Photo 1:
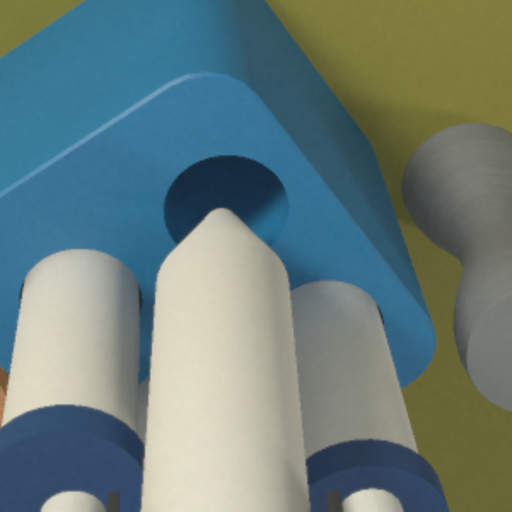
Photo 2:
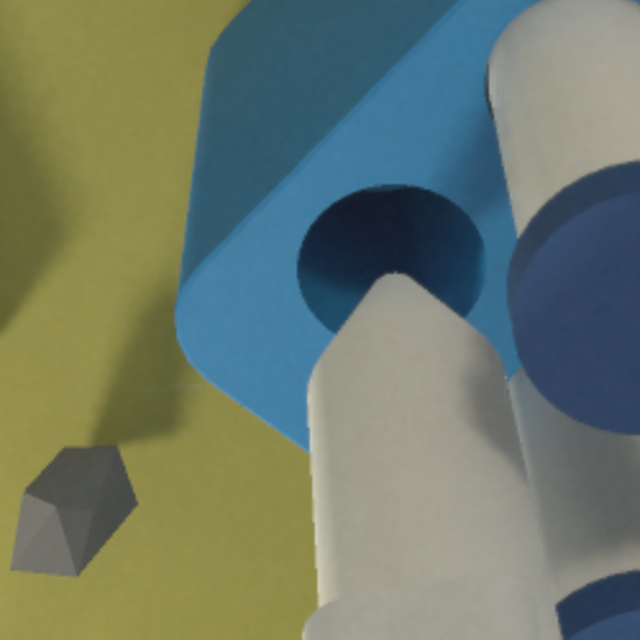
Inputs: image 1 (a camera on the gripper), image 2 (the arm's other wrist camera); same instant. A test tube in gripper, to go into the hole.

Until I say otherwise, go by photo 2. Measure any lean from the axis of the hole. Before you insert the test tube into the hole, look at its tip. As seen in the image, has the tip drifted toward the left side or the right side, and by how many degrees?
The left side, 1.9 degrees

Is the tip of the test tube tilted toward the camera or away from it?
toward

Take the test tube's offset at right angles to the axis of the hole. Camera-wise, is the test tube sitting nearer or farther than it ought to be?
farther

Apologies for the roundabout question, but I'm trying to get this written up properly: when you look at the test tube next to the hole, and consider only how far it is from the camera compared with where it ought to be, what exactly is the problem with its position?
It's too far from the camera

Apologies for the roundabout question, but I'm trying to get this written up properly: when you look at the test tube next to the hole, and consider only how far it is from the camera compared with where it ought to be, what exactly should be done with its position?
Move it closer to the camera
